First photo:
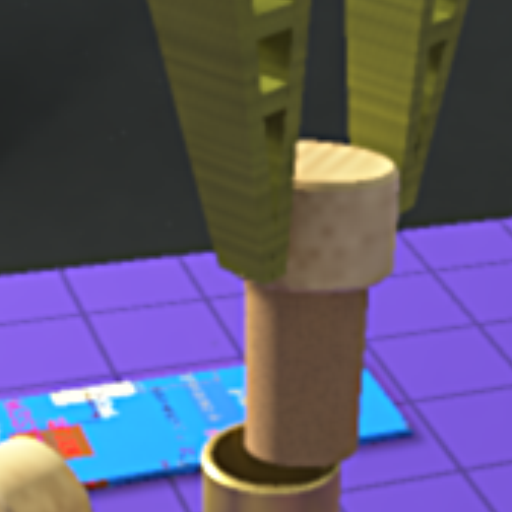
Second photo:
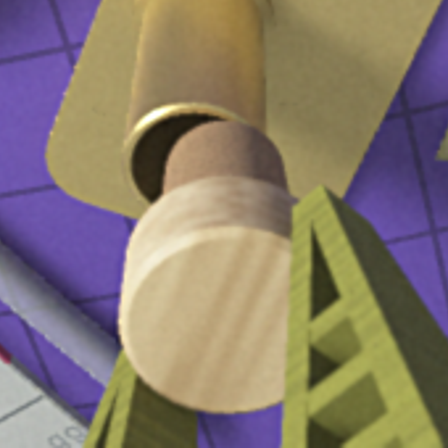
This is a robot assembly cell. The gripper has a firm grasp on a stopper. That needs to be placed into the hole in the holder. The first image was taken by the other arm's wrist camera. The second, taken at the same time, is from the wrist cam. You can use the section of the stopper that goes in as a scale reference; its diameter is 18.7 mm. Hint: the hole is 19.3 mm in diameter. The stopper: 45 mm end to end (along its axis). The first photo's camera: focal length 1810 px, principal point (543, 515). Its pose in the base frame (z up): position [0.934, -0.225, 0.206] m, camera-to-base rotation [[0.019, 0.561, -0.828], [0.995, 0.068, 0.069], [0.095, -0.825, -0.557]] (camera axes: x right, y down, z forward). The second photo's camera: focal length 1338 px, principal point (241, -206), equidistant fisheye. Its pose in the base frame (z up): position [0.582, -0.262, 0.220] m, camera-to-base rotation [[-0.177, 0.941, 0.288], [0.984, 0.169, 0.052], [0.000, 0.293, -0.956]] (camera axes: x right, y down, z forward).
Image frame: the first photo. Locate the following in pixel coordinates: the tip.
(302, 444)

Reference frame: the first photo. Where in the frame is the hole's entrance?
(272, 453)

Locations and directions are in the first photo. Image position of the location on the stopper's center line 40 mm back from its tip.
(310, 196)

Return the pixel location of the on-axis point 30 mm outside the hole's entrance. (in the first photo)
(274, 283)

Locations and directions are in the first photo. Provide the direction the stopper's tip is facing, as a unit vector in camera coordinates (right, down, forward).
[-0.08, 0.91, 0.41]

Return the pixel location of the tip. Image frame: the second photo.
(225, 175)

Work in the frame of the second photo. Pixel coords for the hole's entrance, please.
(194, 167)

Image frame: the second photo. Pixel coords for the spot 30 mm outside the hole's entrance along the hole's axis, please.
(187, 290)

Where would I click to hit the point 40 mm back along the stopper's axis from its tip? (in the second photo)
(229, 306)

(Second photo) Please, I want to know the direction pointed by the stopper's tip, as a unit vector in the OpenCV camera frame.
[-0.02, -0.13, 0.99]

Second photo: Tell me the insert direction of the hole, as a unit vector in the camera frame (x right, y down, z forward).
[0.00, -0.29, 0.96]

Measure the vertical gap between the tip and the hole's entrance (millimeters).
1.6 mm

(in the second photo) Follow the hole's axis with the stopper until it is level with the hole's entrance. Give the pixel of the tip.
(225, 169)

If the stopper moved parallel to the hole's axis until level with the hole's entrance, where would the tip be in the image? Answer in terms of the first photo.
(301, 453)

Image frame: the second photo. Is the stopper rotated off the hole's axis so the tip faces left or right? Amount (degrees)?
Left, 1°

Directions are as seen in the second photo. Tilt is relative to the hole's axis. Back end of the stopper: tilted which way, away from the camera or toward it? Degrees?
Toward the camera, 10°
